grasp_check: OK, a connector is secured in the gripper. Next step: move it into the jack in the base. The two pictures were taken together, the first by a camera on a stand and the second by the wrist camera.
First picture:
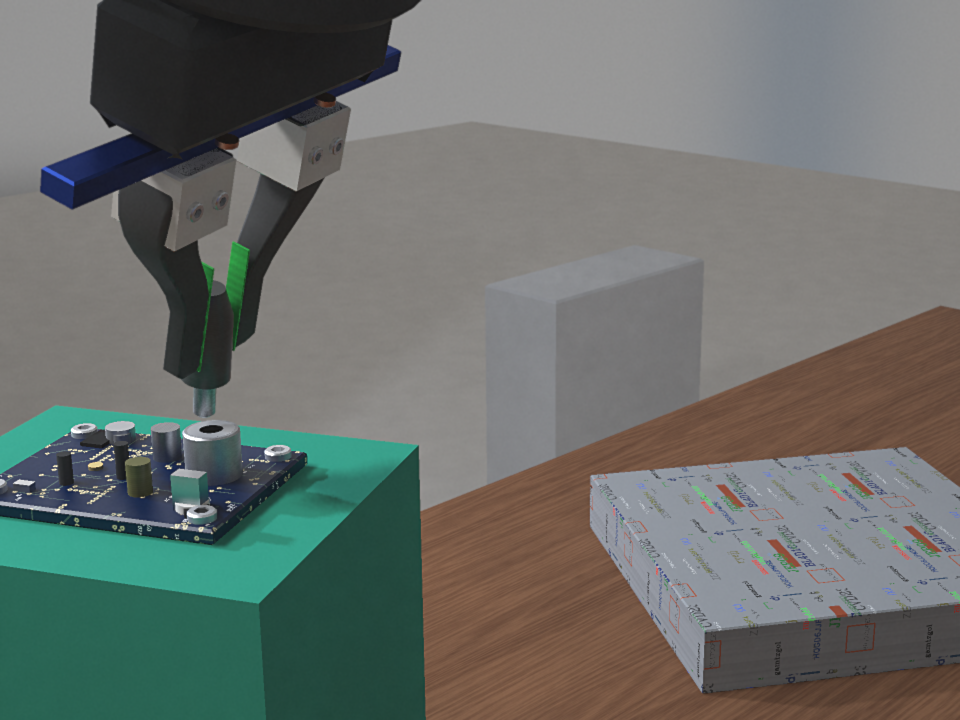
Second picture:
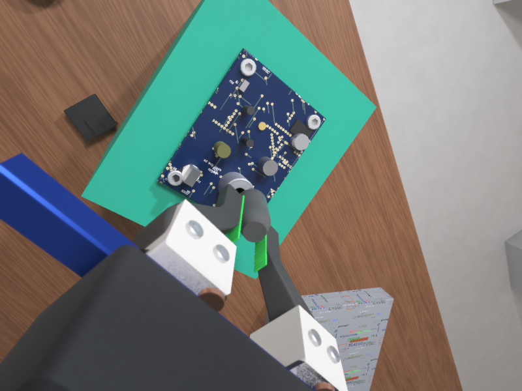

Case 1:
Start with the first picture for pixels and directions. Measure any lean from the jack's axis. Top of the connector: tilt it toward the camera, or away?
Away
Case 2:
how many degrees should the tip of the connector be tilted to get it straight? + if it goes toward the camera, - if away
+14.3°
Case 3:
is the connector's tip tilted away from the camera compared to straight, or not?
yes
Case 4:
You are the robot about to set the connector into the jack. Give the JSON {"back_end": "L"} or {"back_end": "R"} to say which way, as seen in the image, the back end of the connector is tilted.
{"back_end": "R"}
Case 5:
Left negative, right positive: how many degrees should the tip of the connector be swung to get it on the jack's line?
5.1°
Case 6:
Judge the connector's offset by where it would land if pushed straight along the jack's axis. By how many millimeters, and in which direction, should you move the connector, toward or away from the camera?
4.1 mm toward the camera
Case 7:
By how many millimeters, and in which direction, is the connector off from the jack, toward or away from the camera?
4.1 mm away from the camera
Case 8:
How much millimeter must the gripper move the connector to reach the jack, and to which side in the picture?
1.5 mm to the right
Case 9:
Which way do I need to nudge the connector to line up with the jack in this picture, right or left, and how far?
Right, 1.5 mm
